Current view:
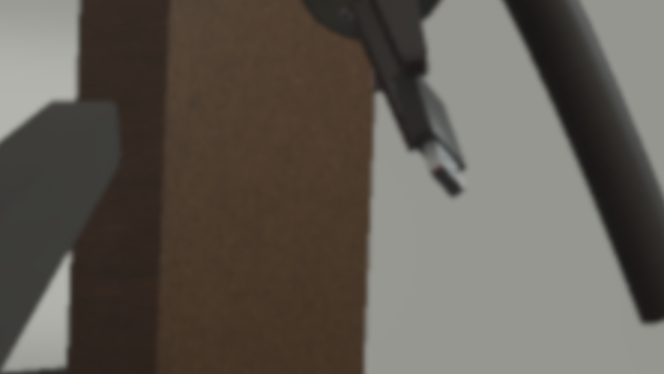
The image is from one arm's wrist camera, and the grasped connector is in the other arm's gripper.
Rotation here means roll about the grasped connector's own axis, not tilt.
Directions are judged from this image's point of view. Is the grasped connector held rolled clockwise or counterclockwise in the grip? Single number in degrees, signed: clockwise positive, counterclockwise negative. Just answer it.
-31.0
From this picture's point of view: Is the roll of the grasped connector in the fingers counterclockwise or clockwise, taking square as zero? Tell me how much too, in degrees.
31.0 degrees counterclockwise
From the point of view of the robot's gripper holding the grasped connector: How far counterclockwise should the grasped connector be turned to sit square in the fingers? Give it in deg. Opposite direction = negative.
31.0
